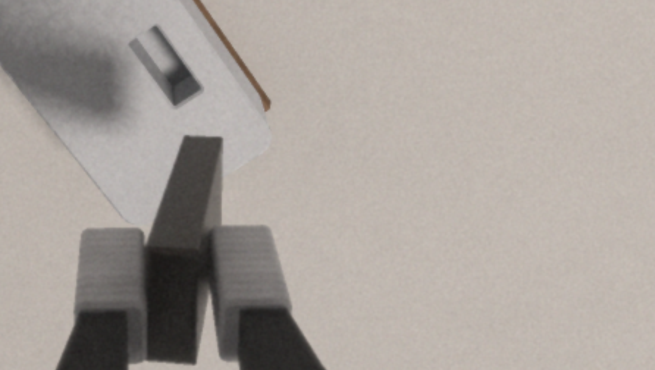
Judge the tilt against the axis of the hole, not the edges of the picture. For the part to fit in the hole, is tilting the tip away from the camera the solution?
No
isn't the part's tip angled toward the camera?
no
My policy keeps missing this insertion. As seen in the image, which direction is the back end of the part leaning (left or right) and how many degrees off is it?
Left, 8 degrees
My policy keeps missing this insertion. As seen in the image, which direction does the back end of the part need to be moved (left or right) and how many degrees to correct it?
Right, 8 degrees
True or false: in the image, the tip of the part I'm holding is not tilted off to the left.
True
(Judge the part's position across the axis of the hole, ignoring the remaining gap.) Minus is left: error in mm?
4.5 mm
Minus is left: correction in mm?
-4.5 mm
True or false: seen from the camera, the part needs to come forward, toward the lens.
True
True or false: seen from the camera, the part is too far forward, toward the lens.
False
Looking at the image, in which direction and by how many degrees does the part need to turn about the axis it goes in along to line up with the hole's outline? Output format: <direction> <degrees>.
counterclockwise 34
